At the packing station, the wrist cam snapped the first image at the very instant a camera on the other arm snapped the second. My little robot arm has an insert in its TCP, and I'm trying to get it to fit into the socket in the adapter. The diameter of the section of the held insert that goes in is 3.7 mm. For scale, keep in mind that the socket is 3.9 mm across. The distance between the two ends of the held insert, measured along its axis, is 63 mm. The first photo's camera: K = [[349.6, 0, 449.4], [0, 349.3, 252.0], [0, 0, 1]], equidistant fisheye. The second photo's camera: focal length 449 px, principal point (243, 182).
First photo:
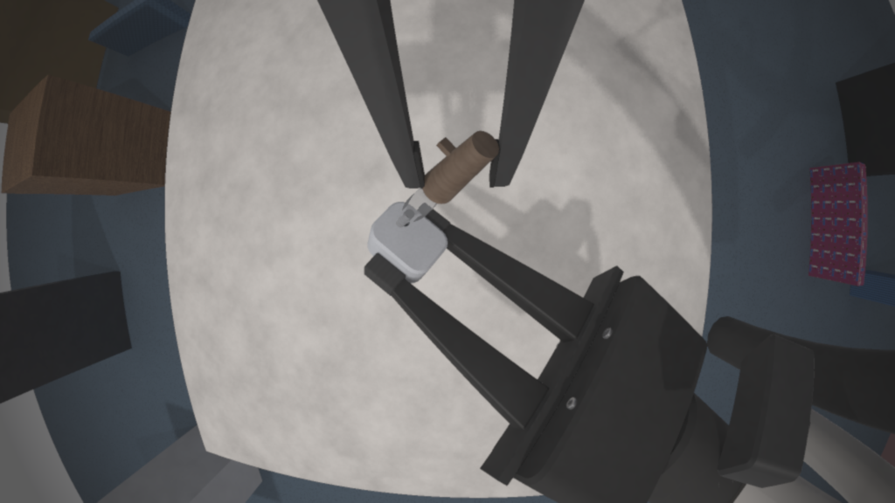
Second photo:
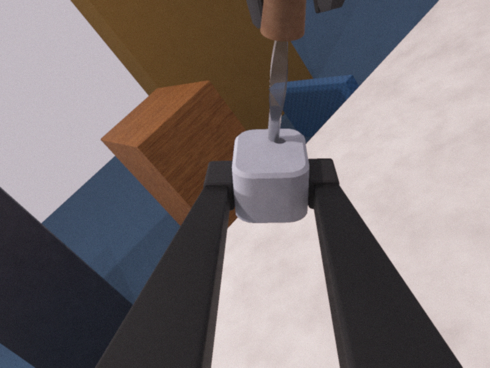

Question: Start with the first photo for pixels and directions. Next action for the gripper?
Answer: Swing the insert's back end 11° left, pivoting on its leading end. Shift the insert 2 mm right and 2 mm to the far side. Then push it straight in.
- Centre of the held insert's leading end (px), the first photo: (400, 223)
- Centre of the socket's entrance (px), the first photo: (405, 222)
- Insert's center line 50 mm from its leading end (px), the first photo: (461, 166)
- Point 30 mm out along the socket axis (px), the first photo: (421, 186)
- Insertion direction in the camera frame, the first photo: [-0.29, 0.31, 0.91]
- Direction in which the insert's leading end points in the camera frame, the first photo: [-0.46, 0.25, 0.85]
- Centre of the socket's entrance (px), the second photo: (279, 140)
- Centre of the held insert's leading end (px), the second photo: (273, 138)
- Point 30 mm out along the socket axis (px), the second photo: (279, 45)
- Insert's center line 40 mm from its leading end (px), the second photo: (283, 13)
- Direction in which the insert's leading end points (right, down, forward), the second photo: [-0.02, 0.72, 0.69]
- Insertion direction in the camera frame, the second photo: [0.05, 0.83, 0.55]
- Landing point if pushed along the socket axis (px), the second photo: (273, 139)
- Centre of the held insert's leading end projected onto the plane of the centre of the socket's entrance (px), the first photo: (399, 223)
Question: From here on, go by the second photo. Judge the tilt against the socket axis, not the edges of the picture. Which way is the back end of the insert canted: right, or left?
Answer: It's canted right.
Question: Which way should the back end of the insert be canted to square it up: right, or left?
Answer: It should be canted left.
